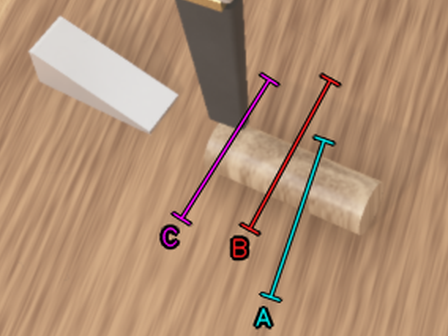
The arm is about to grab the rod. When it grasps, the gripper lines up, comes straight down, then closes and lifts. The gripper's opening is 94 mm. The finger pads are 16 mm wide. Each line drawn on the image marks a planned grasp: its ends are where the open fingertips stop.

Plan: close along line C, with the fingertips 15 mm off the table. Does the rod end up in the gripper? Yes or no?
Yes
